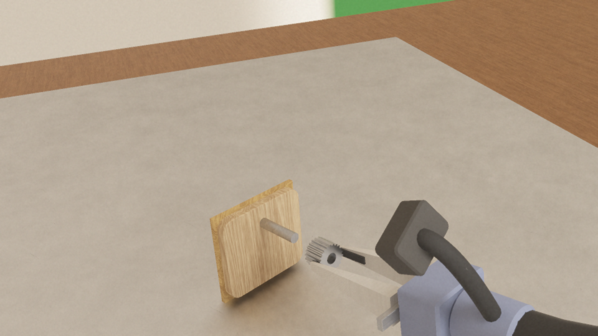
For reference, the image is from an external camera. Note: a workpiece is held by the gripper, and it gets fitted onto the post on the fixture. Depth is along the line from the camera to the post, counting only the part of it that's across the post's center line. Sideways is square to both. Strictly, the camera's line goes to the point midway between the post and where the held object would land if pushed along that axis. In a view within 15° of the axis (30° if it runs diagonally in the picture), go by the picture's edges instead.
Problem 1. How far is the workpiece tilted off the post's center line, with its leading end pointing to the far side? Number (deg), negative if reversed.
+6

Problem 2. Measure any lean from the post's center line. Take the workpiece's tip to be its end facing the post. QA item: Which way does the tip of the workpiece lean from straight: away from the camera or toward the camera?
The tip leans 6° away from the camera.

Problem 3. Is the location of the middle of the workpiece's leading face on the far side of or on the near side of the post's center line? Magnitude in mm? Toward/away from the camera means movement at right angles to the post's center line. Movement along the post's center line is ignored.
far side, 1.7 mm

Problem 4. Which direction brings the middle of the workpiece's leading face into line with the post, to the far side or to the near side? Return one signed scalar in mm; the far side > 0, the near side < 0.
-1.7
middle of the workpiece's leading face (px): (316, 251)
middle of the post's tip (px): (294, 238)
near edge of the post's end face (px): (291, 236)
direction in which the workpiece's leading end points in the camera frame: [-0.63, -0.23, 0.74]
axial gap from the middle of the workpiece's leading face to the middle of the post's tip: 29.7 mm
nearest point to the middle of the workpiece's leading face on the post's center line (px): (316, 248)
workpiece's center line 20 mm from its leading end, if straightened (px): (331, 258)
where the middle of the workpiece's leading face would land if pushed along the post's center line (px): (295, 240)
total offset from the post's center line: 2.5 mm
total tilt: 6°
